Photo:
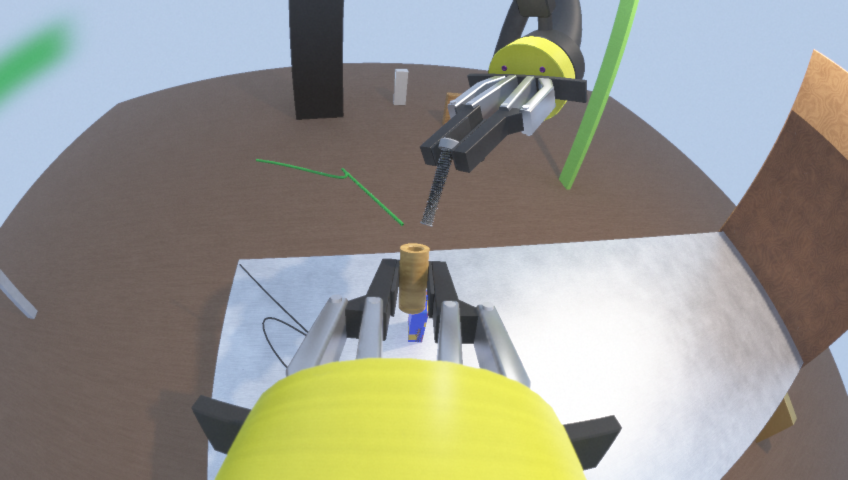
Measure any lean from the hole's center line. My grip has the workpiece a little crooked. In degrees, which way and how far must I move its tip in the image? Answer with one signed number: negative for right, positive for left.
-13.3°
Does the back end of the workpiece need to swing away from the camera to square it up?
No
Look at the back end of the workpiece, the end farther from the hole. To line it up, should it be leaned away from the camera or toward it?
Toward it
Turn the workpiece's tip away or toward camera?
away
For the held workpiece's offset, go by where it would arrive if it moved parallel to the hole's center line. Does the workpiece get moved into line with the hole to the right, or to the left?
left
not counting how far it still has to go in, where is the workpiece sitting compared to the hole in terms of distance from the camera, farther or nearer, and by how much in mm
farther, 18.0 mm
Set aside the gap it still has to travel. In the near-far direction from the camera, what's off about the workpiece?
It's too far from the camera.
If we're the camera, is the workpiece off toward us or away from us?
away from us
